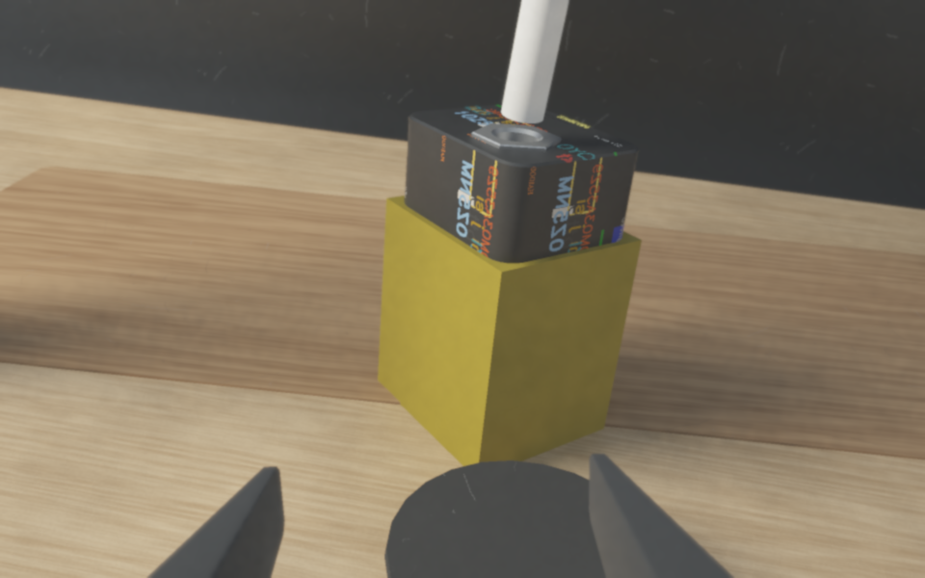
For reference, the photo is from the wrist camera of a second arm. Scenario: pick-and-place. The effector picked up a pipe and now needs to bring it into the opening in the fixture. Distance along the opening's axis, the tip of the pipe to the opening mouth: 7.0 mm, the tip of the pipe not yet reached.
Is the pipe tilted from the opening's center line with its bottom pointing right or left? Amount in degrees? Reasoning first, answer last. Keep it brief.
Bottom at (522, 115)
30 mm back along its center line: (542, 15)
If it were straight, that would be at (534, 12)
The difference has a component of 8.0 px right
At about 3.49 px/mm, that's 8.0 / 3.49 = 2.3 mm
Its tail end leans asin(2.3 / 30) = 4° that way, so its bottom points left
Final answer: 4° left

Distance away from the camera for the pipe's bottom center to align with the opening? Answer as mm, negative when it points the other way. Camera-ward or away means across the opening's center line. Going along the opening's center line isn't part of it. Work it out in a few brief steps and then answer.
Bottom at (522, 115), opening at (517, 134)
Gap along the axis ≈ 7.0 mm
Pushed straight in, it lands at (519, 137)
Its miss has a component of 2.8 px towards the camera
Scale that way ≈ 0.85 px/mm
Offset = 2.8 / 0.85 = 3.3 mm
Final answer: 3.3

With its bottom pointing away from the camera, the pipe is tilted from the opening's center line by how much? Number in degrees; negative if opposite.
5

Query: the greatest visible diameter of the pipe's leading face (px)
42

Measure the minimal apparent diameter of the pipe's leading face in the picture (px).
14

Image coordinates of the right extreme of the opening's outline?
(539, 137)

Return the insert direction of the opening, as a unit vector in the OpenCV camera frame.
[-0.09, 0.89, 0.44]

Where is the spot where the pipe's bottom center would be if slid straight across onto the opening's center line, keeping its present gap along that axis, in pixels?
(519, 112)

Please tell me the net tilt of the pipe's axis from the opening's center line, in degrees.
7
